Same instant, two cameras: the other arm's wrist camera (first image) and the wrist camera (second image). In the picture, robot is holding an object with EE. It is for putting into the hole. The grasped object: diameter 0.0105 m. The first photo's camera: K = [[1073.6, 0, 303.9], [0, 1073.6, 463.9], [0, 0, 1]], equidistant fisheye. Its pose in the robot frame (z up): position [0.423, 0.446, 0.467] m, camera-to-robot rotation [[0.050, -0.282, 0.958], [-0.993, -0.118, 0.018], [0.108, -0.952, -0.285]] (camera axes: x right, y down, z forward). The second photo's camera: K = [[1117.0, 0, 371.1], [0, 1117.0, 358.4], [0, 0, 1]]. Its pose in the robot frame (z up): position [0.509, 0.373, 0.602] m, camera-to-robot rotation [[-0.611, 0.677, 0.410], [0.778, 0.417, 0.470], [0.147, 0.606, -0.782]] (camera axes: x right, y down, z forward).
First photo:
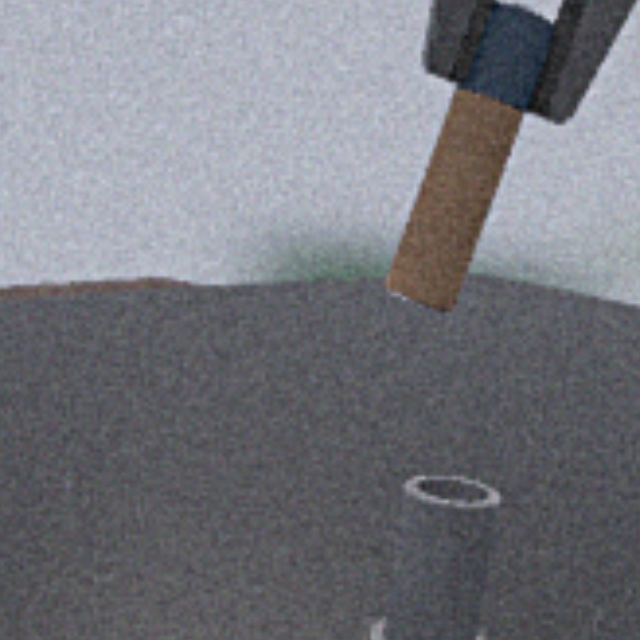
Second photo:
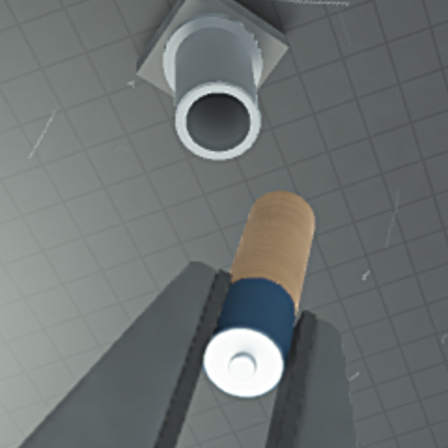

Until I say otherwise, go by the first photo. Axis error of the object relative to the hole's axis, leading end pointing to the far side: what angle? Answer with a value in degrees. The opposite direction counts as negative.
-2

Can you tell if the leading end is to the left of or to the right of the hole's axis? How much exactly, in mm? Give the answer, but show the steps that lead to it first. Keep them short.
Leading end at (417, 300), hole at (453, 489)
Gap along the axis ≈ 28.0 mm
Pushed straight in, it lands at (392, 486)
Its miss has a component of 60.5 px left
Scale that way ≈ 6.66 px/mm
Offset = 60.5 / 6.66 = 9.1 mm
Answer: 9.1 mm left

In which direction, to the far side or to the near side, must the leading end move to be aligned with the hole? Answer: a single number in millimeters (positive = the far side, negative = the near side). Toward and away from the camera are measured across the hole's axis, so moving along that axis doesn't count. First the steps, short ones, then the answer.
The first photo: leading end at (417, 300), hole at (453, 489)
The second photo: leading end at (282, 220), hole at (218, 122)
Let g be the gap along the axis, d the offset away from the first photo's camera, and s the offset to the right in the first photo
s ≈ -9.1 mm
In the first photo it looks 25.9 mm out along the axis: 0.96 g + 0.29 d + 0.01 s = 25.9
In the second photo it looks 8.6 mm across the axis (right is positive): -0.69 d - 0.72 s = 8.6
Solving: g = 28.0 mm, d = -3.0 mm
Answer: 3.0
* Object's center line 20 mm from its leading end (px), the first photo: (465, 169)
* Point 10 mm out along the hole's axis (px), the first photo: (462, 426)
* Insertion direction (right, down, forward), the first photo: [-0.11, 0.95, 0.29]
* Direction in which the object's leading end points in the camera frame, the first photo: [-0.33, 0.91, 0.26]
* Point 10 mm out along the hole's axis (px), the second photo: (220, 148)
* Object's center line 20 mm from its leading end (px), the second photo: (266, 277)
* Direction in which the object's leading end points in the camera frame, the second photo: [0.04, -0.51, 0.86]
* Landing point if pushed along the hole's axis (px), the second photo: (268, 140)
